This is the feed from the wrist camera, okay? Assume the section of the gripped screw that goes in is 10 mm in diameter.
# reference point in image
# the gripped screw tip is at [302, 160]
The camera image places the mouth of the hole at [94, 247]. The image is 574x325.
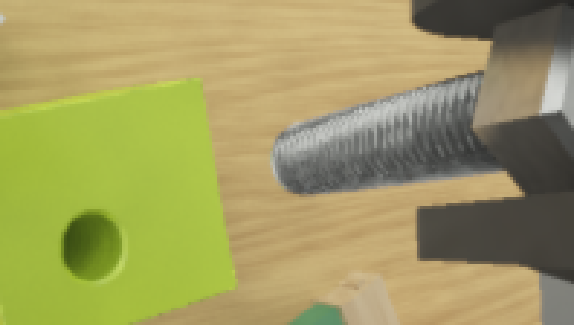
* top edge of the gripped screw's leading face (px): [305, 124]
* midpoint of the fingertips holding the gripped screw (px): [474, 122]

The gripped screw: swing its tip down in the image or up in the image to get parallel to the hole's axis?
up

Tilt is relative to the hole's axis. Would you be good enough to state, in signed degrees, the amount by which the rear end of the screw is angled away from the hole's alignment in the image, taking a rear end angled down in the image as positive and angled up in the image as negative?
-4°

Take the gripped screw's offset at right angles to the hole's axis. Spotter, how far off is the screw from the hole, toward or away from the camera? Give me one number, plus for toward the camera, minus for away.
-10 mm

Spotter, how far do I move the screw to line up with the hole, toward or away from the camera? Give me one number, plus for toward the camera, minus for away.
+10 mm
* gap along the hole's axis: 44 mm
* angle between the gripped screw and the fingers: 5 degrees

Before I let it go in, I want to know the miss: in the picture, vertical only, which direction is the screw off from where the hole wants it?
Up
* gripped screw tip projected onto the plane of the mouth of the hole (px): [153, 158]

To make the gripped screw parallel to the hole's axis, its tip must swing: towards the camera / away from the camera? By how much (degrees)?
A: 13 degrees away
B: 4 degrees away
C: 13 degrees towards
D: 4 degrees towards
C

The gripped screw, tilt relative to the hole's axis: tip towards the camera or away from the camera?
away
